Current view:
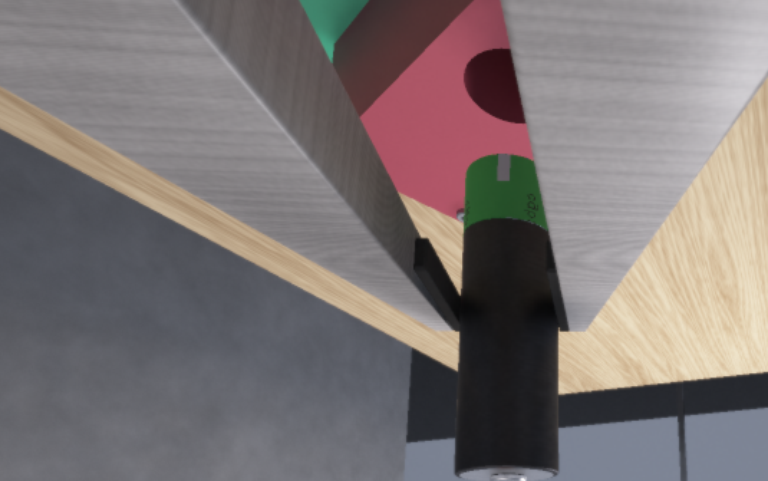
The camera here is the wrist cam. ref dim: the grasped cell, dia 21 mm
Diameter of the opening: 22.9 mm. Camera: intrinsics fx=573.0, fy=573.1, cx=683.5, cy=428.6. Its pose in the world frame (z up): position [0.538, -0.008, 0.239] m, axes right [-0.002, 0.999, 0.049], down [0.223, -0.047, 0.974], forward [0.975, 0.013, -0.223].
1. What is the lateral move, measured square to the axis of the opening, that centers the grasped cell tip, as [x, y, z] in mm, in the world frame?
[-1.0, 0.0, 0.0]
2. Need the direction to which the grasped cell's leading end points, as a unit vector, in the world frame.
[0.00, 0.00, -1.00]
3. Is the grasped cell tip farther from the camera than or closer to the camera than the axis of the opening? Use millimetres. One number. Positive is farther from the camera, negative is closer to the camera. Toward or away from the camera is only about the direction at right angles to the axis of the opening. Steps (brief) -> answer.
Leading end at (512, 182), opening at (513, 89)
Gap along the axis ≈ 25.5 mm
Pushed straight in, it lands at (514, 92)
Its miss has a component of 2.9 px farther from the camera
Scale that way ≈ 3.15 px/mm
Offset = 2.9 / 3.15 = 0.9 mm
=> 0.9
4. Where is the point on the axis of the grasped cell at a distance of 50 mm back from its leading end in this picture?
(509, 384)
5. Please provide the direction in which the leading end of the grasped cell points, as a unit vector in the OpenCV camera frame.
[-0.05, -0.97, 0.22]
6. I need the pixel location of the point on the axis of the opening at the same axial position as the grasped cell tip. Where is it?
(511, 180)
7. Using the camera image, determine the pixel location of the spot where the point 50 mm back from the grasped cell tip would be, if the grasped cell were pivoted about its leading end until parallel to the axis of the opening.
(508, 384)
